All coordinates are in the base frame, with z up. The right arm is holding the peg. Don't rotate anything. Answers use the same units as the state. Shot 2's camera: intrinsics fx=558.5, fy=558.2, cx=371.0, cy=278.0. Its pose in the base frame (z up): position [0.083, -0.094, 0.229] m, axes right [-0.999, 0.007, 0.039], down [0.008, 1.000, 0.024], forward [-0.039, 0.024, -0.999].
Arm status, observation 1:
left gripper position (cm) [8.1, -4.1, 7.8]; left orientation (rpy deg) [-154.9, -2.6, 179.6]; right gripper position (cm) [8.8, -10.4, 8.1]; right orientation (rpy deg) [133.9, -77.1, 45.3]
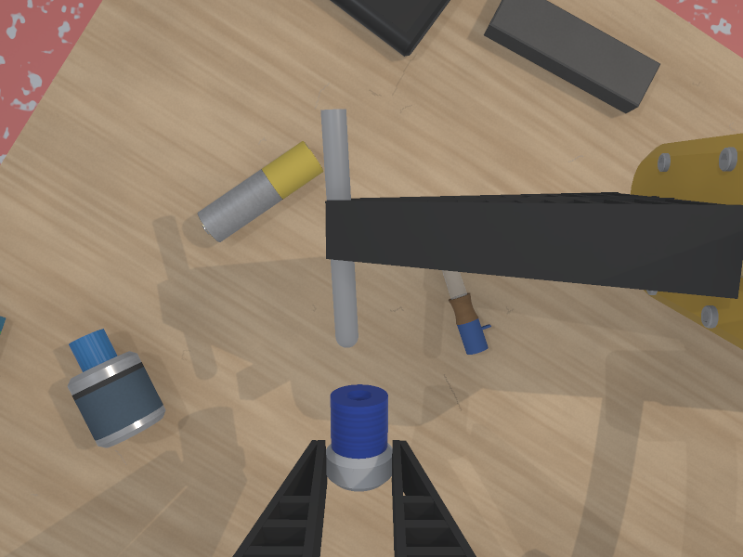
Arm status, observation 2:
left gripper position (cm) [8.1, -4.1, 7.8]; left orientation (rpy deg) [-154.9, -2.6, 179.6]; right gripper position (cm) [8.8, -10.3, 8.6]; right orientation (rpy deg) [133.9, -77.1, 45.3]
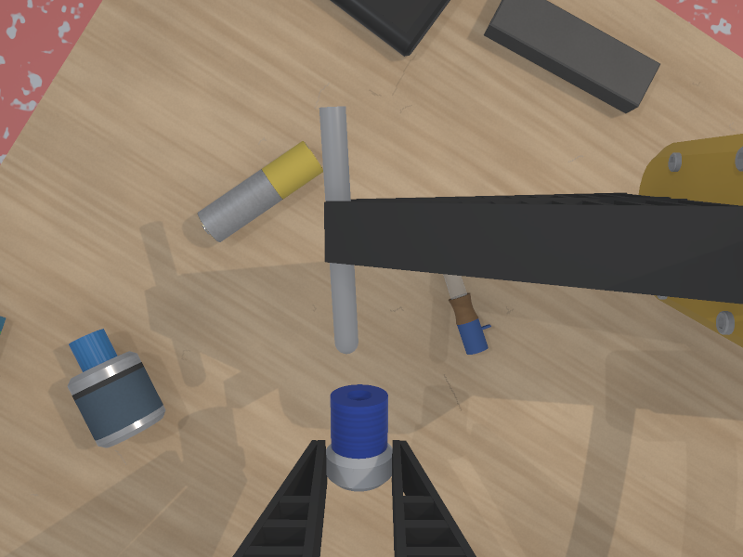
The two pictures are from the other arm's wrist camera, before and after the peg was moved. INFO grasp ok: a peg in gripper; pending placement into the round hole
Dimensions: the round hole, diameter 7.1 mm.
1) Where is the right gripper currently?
[8.8, -10.3, 8.6]
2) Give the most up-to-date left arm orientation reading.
[-154.9, -2.6, 179.6]
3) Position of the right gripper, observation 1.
[8.8, -10.4, 8.1]
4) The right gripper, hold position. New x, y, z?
[8.8, -10.3, 8.6]
